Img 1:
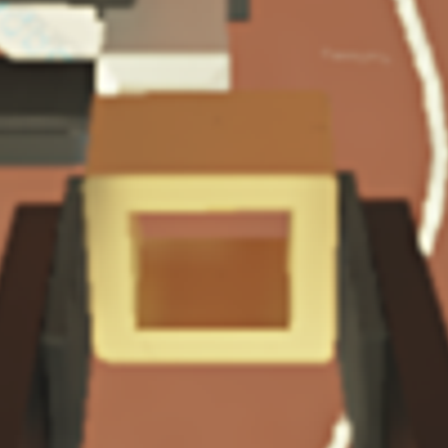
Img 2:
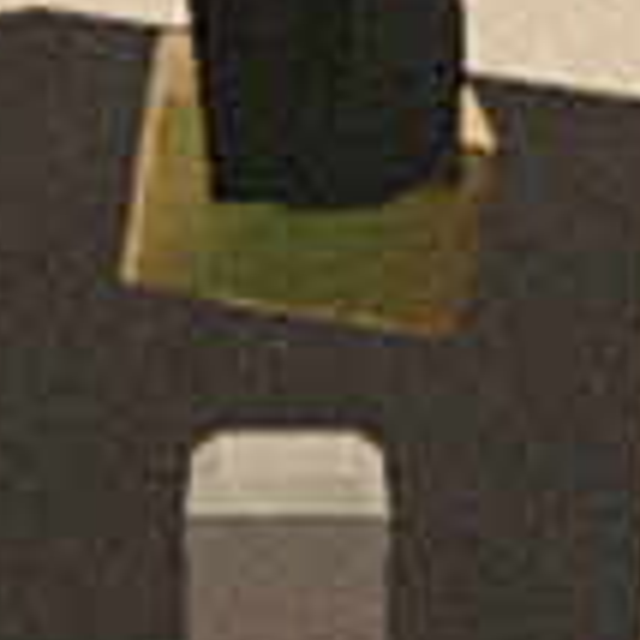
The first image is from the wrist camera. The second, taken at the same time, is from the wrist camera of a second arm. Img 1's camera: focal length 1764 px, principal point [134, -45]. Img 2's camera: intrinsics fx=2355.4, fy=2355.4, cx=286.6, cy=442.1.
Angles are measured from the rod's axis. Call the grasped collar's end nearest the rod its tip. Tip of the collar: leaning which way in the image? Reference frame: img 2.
Left

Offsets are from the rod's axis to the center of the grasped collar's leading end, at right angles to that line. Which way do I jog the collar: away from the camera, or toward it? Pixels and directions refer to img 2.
toward

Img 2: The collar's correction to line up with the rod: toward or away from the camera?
Toward
